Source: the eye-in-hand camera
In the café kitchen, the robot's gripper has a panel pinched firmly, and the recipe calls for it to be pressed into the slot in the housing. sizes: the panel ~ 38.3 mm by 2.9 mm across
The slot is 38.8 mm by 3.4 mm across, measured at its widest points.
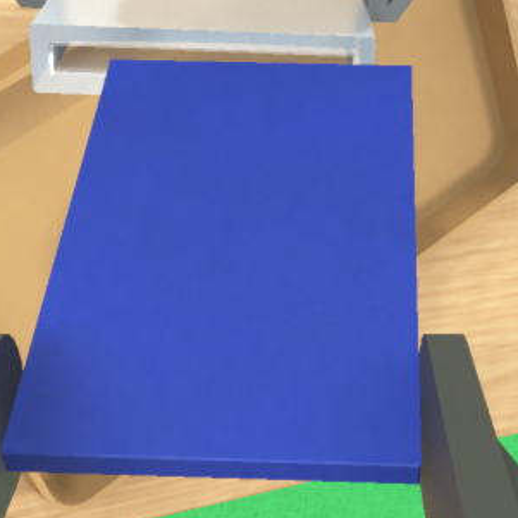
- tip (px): (261, 71)
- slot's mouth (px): (203, 65)
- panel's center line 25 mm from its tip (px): (245, 191)
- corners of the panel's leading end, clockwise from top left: (110, 58), (411, 64), (410, 84), (113, 77)
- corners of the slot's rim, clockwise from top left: (51, 46), (353, 57), (352, 83), (53, 72)
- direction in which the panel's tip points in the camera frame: [0.04, -0.73, 0.69]
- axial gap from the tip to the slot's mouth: 3 mm
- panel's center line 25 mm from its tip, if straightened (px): (258, 134)
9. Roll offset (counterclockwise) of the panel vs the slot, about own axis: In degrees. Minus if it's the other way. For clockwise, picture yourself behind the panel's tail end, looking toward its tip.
3
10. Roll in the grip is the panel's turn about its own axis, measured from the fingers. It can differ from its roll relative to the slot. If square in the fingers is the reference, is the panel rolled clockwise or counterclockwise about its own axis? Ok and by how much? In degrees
0°
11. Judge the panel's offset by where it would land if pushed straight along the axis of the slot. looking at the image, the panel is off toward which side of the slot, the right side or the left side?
the right side
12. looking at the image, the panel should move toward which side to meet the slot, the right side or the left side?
the left side
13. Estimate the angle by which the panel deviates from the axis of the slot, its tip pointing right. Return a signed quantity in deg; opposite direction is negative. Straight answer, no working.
1
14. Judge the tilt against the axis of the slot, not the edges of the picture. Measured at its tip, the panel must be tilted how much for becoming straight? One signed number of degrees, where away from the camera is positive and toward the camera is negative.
+17°
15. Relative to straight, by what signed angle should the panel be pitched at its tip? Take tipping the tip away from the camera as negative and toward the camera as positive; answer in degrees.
-17°
